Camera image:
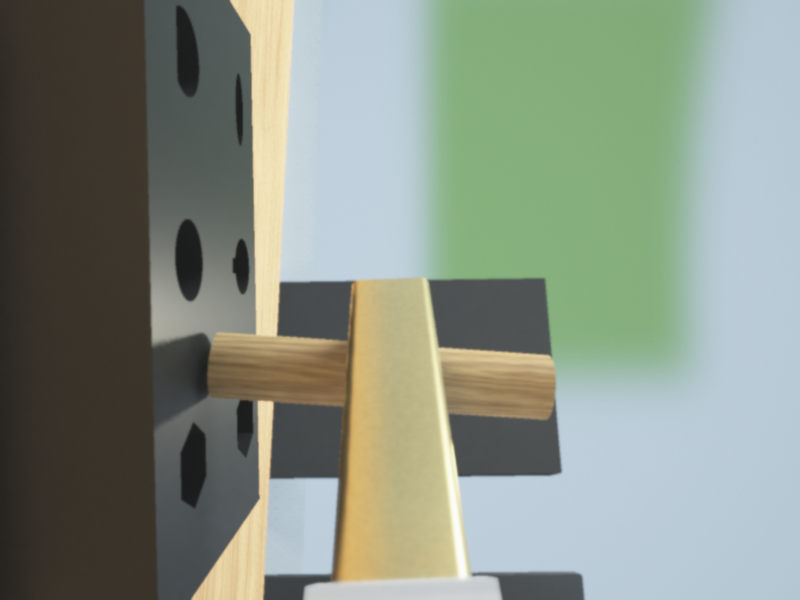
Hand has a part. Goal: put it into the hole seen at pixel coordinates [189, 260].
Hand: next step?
Swing the part's back end 5° up in the image and 4° toward the camera, pivoting on its tip. Move the part 22.6 mm up in the image and 11.2 mm toward the camera. Then push it straight in.
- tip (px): (215, 364)
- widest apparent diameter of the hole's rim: 83 px
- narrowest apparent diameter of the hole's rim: 28 px
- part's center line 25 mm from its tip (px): (327, 372)
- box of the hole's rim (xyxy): [174, 218, 202, 301]
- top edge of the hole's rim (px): (189, 219)
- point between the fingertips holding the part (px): (393, 361)
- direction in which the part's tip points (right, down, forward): [-1.00, -0.07, -0.05]
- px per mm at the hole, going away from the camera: 1.7
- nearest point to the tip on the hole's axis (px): (199, 260)
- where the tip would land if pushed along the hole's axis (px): (207, 364)
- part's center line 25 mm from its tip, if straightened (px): (327, 363)
